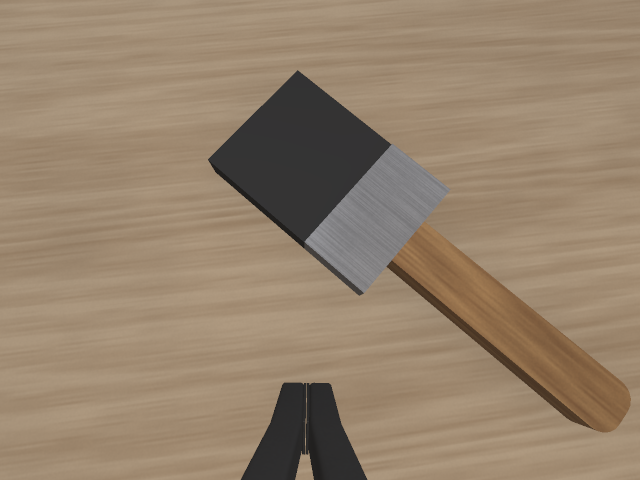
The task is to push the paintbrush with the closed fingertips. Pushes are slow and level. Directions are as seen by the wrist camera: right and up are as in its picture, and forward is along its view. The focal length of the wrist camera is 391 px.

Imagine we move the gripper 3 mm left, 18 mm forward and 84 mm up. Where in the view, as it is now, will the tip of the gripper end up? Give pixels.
(299, 152)

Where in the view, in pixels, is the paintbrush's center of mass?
(389, 231)

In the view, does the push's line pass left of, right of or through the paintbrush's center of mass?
Left of it

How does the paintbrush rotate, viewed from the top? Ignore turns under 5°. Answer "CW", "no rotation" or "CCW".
CW
